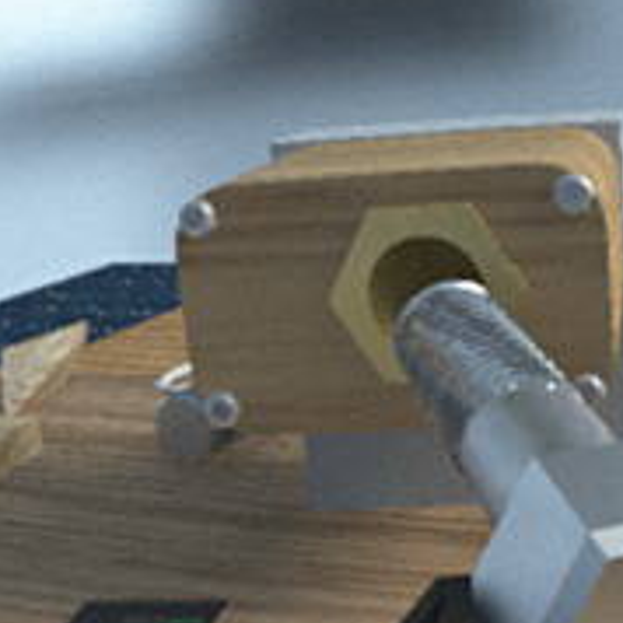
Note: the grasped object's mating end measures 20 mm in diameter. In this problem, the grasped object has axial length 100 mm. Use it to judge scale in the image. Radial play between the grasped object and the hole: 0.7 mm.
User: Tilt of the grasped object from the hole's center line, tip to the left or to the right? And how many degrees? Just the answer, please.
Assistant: left, 22.1 degrees
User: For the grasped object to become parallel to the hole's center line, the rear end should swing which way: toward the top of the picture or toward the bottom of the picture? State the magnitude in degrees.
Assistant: up, 5.7 degrees
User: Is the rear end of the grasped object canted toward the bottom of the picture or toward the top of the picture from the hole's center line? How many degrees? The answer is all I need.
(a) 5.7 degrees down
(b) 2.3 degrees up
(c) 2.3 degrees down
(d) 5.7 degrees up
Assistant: a
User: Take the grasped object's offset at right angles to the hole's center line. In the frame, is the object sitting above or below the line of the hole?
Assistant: Below
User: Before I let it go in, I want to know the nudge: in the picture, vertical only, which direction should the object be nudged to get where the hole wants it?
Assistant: Up
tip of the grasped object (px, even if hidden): x=449, y=336
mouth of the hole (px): x=426, y=295
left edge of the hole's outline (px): x=367, y=296
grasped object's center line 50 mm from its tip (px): x=537, y=458
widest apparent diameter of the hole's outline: 120 px
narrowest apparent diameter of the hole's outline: 115 px
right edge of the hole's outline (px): x=485, y=294
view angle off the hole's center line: 16.6 degrees
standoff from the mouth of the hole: 13.4 mm
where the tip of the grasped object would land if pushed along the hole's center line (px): x=461, y=316
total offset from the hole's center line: 7.4 mm
